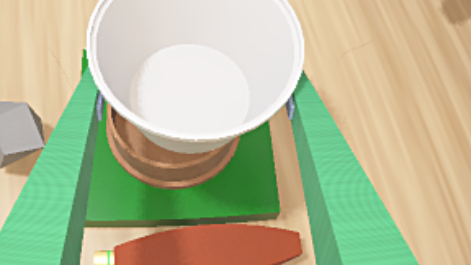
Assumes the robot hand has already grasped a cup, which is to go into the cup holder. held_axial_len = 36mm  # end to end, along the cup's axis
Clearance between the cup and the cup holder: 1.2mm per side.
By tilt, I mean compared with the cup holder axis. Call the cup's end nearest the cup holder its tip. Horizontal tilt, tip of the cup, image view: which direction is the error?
Left
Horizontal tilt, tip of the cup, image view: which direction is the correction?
Right
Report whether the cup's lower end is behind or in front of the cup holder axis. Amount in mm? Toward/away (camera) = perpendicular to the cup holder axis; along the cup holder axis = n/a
in front, 2.2 mm
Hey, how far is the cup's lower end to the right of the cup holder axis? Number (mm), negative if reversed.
+5.9
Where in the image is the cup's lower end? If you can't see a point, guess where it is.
(189, 95)
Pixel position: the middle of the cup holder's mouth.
(173, 105)
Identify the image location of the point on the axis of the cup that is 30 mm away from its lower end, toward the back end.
(195, 49)
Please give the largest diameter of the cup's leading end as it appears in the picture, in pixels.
125 px
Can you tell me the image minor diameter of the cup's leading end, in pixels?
109 px
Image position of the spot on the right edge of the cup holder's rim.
(235, 105)
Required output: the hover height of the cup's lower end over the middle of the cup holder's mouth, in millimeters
12.6 mm
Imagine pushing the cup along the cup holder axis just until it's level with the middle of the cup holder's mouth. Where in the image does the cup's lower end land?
(189, 111)
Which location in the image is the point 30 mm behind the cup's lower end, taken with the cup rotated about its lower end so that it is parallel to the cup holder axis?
(191, 50)
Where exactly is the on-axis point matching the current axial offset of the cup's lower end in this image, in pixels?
(172, 90)
